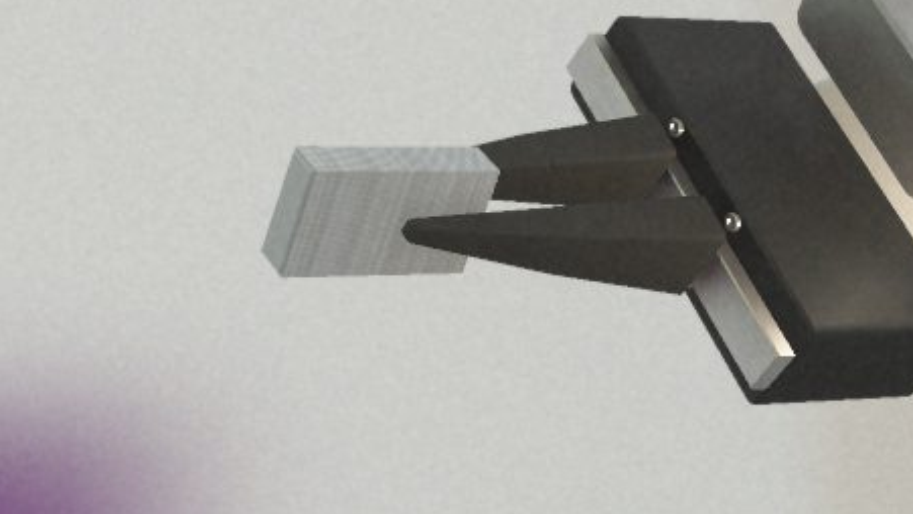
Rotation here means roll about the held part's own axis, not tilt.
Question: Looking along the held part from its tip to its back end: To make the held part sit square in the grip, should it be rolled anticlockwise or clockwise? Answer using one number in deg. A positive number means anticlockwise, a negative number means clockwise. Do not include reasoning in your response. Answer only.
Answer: -16
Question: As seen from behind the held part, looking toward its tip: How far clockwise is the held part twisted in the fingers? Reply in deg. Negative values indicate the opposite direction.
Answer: +16
